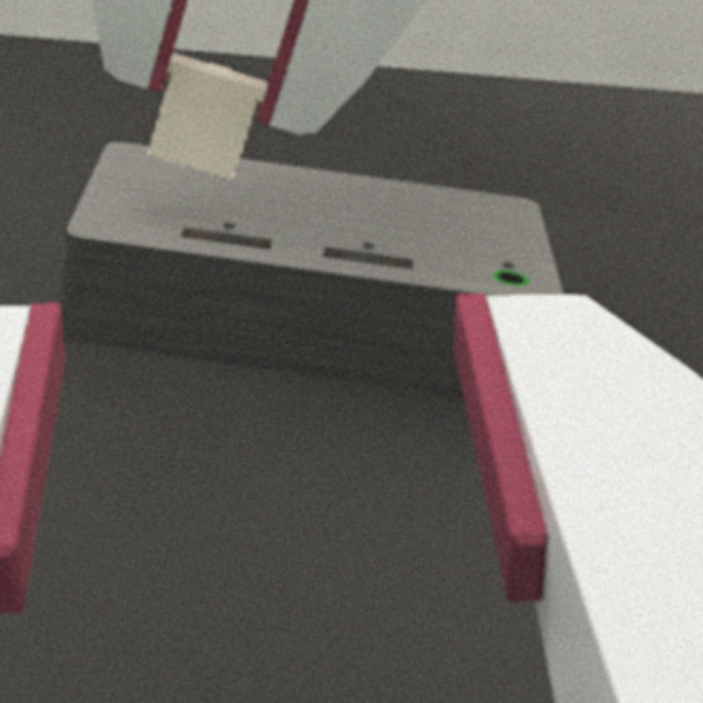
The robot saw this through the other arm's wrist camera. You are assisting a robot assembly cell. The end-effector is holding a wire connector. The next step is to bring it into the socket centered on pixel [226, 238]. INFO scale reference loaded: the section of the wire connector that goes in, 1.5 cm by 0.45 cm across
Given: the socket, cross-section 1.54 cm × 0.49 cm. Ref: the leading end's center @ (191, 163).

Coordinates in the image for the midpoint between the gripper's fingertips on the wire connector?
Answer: (210, 102)
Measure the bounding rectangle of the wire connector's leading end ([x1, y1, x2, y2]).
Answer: [147, 146, 234, 181]
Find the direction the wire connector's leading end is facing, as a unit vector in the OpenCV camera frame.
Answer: [-0.29, 0.90, 0.34]
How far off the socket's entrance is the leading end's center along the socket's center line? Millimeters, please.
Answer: 11 mm
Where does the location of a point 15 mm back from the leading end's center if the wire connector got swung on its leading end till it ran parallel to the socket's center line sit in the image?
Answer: (200, 80)
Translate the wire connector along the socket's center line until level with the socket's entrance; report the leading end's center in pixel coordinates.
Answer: (184, 222)
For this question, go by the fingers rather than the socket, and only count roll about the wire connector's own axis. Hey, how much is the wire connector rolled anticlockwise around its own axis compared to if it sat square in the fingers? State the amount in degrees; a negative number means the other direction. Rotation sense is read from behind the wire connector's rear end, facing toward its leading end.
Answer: 0
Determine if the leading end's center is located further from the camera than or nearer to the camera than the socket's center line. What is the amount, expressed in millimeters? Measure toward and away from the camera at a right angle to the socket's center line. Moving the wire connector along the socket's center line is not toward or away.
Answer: further, 5 mm
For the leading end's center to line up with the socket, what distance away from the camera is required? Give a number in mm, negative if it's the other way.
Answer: -5
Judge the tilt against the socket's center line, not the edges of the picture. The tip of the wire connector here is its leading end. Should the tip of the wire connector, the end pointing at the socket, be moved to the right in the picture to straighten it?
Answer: Yes
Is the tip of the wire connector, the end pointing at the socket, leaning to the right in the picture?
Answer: No
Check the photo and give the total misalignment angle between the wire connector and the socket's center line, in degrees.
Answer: 10°
